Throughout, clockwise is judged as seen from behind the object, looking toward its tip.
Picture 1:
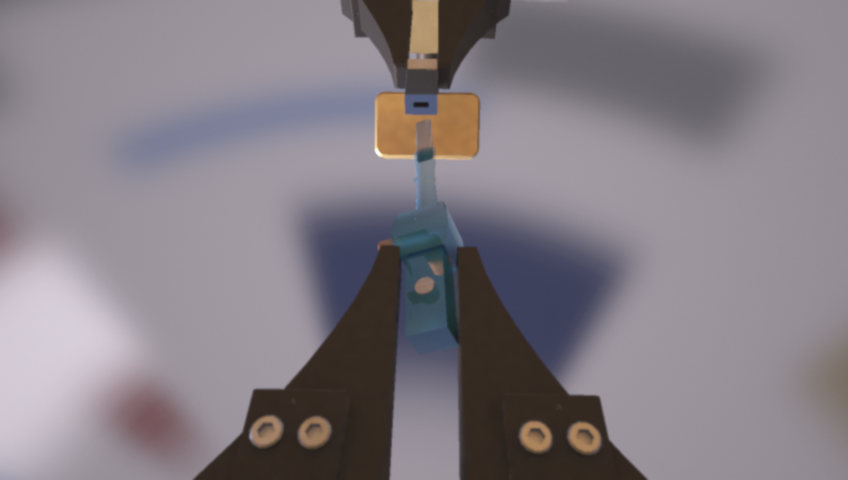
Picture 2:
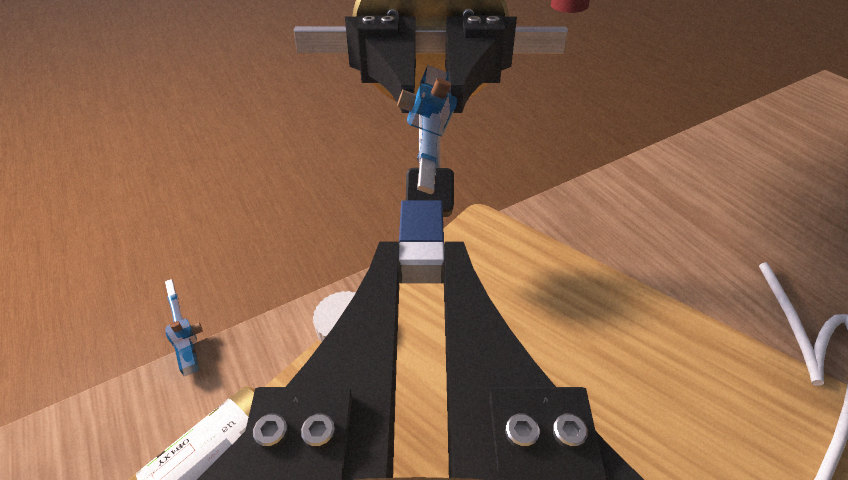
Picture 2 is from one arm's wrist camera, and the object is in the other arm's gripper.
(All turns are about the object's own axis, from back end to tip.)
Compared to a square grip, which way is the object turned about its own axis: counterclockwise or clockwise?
Counterclockwise
